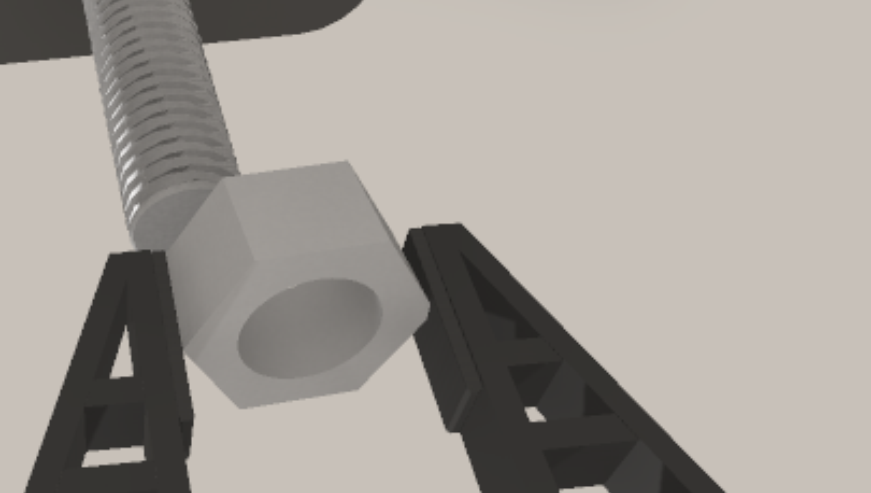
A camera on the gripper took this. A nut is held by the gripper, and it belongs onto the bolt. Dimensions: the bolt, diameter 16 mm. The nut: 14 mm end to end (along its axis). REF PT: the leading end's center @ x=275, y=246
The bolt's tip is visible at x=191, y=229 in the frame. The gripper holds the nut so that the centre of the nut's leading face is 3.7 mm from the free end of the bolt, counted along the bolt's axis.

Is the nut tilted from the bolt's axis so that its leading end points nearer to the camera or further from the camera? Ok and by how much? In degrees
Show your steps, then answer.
If it were straight, the nut would be seen about 52° from end-on
It's seen about 49° from end-on
Its rear end leans 52 - 49 = 3° nearer to the camera, so its leading end points further from the camera
So: further, 3°
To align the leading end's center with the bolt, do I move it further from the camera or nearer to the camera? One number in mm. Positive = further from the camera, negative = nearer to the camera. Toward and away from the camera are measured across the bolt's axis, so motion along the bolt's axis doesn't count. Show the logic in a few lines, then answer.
Leading end at x=275, y=246, bolt at x=191, y=229
Gap along the axis ≈ 3.7 mm
Pushed straight on, it lands at x=268, y=223
Its miss has a component of 14.9 px further from the camera
Scale that way ≈ 5.15 px/mm
Offset = 14.9 / 5.15 = 2.9 mm
So: -2.9
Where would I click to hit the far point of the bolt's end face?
x=202, y=264
